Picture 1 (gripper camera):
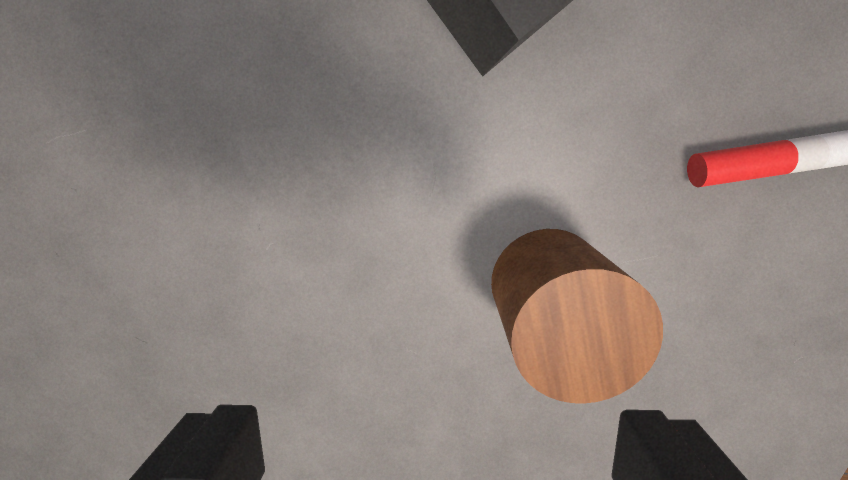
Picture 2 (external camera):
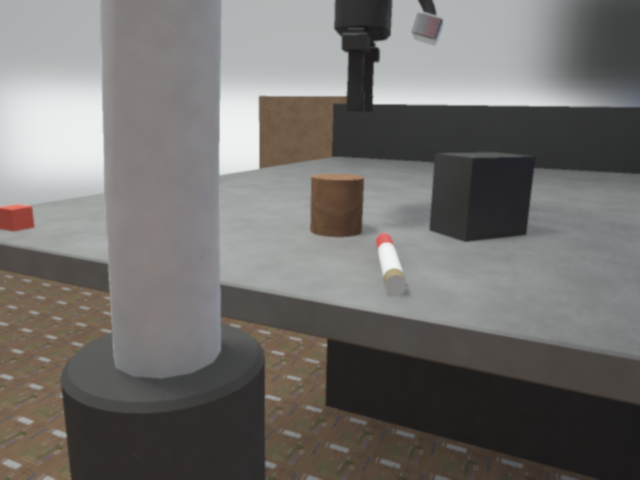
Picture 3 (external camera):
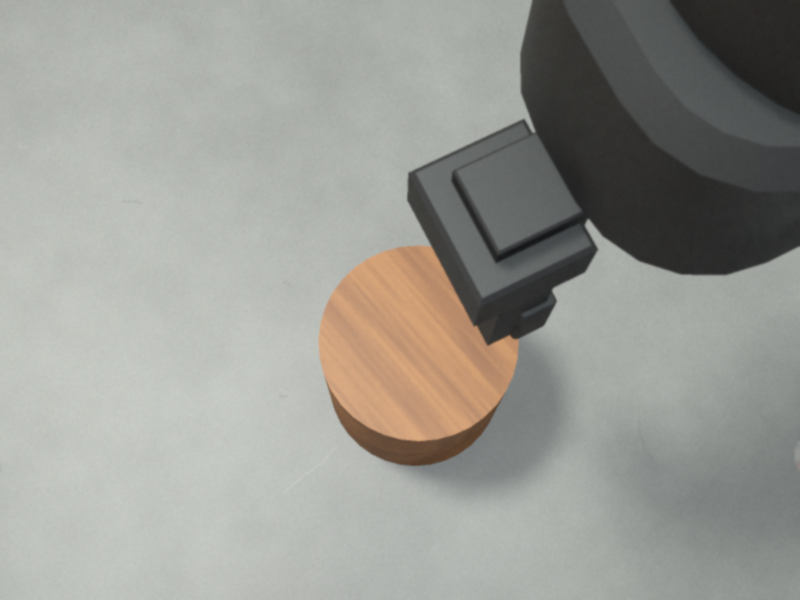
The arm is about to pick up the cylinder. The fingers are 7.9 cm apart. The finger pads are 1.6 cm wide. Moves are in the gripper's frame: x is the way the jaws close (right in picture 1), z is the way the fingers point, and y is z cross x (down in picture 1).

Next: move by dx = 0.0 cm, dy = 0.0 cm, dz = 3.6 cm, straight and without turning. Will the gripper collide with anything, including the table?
No.

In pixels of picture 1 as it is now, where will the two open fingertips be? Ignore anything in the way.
(308, 354) and (565, 356)

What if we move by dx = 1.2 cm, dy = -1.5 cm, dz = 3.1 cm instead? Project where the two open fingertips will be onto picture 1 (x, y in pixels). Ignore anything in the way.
(340, 316) and (618, 318)

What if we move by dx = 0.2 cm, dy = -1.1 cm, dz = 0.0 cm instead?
(263, 398) and (627, 402)

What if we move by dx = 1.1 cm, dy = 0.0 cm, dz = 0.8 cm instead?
(319, 417) and (649, 421)

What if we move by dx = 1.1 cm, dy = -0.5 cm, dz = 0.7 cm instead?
(317, 399) and (654, 403)

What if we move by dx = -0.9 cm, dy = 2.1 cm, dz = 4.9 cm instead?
(300, 387) and (524, 390)
